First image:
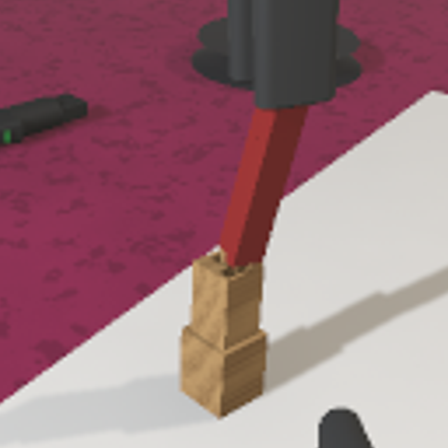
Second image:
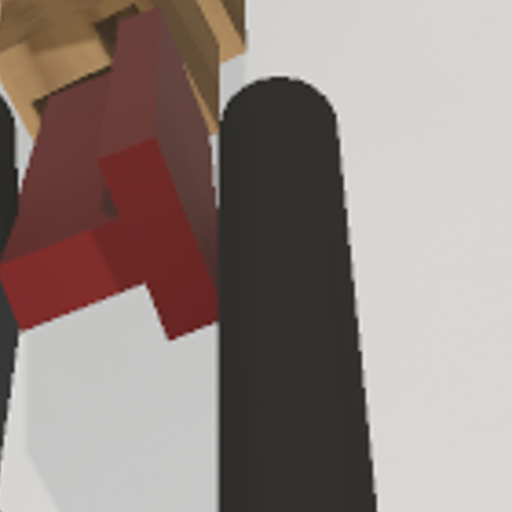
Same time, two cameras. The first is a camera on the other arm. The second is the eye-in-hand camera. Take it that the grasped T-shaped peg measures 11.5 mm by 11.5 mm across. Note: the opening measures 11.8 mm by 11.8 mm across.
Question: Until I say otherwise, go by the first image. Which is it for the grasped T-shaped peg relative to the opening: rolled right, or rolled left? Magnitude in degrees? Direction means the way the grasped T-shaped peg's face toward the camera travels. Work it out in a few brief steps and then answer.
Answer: Across its tip, its midline runs from (223, 245) to (247, 265)
Matched to the opening, that would run from (221, 245) to (249, 264)
So it's rolled about 5° left
Answer: left, 5°

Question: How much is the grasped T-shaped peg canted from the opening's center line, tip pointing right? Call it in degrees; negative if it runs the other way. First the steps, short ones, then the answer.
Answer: Tip at (235, 255)
30 mm back along its center line: (262, 159)
If it were straight, that would be at (241, 158)
The difference has a component of 20.6 px right
At about 3.71 px/mm, that's 20.6 / 3.71 = 5.6 mm
Its tail end leans asin(5.6 / 30) = 11° that way, so its tip points left
Answer: -11

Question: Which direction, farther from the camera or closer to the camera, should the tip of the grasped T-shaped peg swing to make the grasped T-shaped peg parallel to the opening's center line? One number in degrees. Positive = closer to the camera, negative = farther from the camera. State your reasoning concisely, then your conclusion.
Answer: If it were straight, the grasped T-shaped peg would be seen about 60° from end-on
It's seen about 64° from end-on
Its tail end leans 64 - 60 = 4° farther from the camera, so its tip points closer to the camera
Answer: -4

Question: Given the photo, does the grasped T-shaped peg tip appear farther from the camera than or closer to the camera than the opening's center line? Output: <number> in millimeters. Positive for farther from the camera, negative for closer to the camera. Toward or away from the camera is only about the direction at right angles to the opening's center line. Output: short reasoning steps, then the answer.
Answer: The first image: tip at (235, 255), opening at (229, 262)
The second image: tip at (121, 94), opening at (104, 95)
Let g be the gap along the axis, d the offset away from the first image's camera, and s the offset to the right in the first image
s ≈ 1.7 mm
In the first image it looks 2.4 mm out along the axis: 0.86 g + 0.51 d = 2.4
In the second image it looks 1.4 mm across the axis (right is positive): -0.98 d + 0.22 s = 1.4
Solving: g = 3.4 mm, d = -1.0 mm
Answer: -1.0
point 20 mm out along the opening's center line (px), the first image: (232, 201)
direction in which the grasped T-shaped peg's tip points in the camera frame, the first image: [-0.21, 0.85, 0.48]
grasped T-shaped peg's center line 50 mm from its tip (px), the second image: (106, 207)
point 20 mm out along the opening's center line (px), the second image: (94, 181)
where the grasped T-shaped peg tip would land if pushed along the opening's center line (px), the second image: (122, 81)
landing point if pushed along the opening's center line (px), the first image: (234, 265)
